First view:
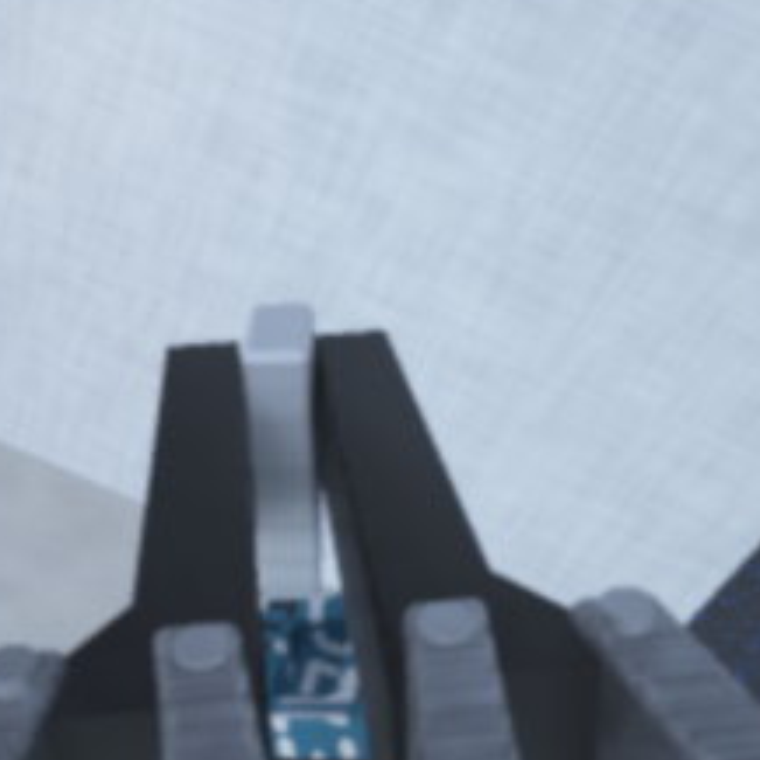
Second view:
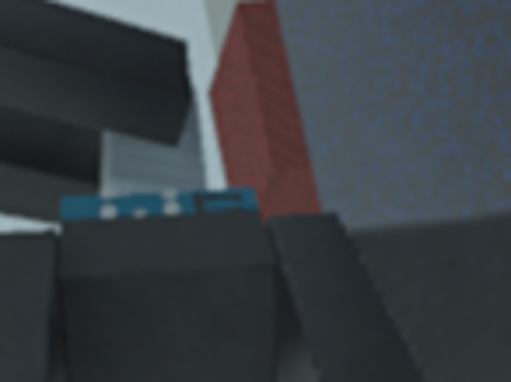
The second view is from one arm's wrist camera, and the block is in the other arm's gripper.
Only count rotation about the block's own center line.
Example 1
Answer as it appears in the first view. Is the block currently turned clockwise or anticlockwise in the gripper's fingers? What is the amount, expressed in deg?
clockwise, 8°
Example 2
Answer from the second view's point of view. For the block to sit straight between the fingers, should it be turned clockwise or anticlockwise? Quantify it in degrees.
clockwise, 8°
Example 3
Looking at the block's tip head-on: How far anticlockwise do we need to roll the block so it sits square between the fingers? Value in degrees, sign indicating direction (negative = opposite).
-8
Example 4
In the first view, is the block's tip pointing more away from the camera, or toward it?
away
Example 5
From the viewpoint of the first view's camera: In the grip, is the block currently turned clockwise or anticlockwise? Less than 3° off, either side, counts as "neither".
clockwise
